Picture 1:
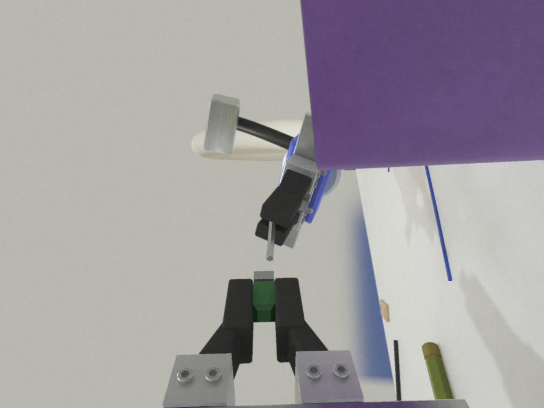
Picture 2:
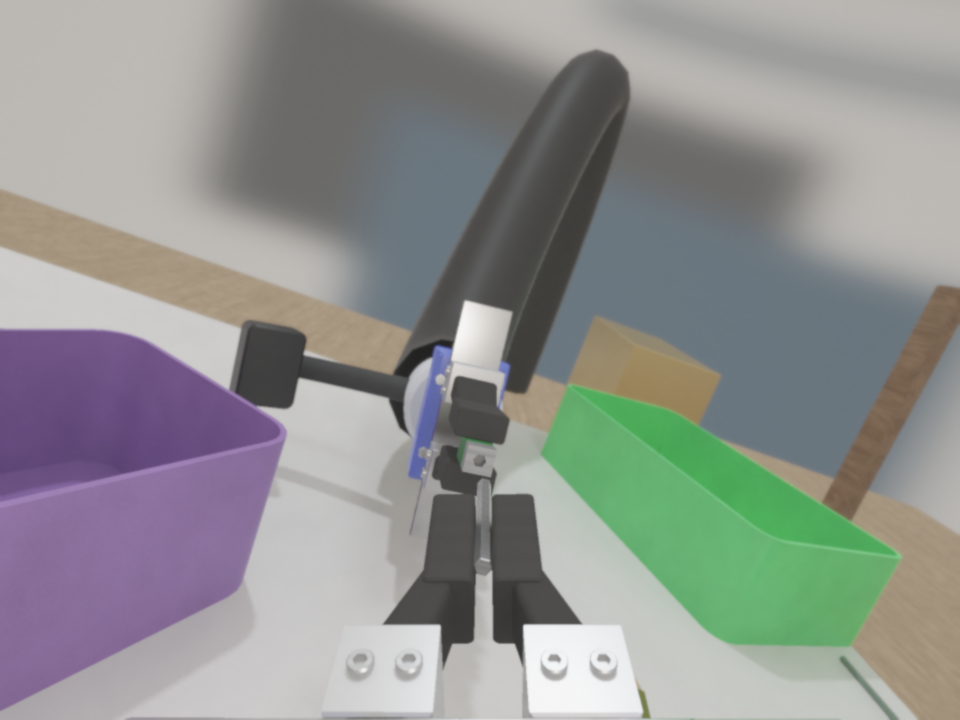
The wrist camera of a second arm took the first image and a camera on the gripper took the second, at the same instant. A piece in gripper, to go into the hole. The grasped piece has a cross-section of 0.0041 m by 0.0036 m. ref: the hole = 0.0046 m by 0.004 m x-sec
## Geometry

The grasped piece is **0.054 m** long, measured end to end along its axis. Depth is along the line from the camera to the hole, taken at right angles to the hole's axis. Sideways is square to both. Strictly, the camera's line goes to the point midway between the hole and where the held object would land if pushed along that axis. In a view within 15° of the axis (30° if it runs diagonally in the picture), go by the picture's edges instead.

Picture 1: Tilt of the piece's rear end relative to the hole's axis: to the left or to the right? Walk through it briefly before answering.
Leading end at [269, 258]
30 mm back along its center line: [272, 225]
If it were straight, that would be at [268, 230]
The difference has a component of 3.5 px to the right
At about 1.67 px/mm, that's 3.5 / 1.67 = 2.1 mm
Its rear end leans asin(2.1 / 30) = 4° that way, so its leading end points to the left
Answer: Right
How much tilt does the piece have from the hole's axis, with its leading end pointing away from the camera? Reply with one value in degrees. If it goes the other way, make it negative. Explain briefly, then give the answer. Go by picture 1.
Leading end at [269, 258]
30 mm back along its center line: [272, 225]
If it were straight, that would be at [268, 230]
The difference has a component of 5.4 px nearer to the camera
At about 1.47 px/mm, that's 5.4 / 1.47 = 3.7 mm
Its rear end leans asin(3.7 / 30) = 7° that way, so its leading end points further from the camera
Answer: +7
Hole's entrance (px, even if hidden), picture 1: [263, 279]
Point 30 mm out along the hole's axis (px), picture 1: [263, 246]
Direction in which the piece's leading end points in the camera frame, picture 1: [-0.04, 0.52, -0.86]
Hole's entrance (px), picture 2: [479, 460]
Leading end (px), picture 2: [484, 484]
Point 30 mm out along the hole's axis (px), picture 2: [492, 486]
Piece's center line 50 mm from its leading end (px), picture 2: [483, 558]
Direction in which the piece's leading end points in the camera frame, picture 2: [0.01, -0.11, 0.99]
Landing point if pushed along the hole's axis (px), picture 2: [477, 469]
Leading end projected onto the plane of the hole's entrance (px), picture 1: [270, 279]
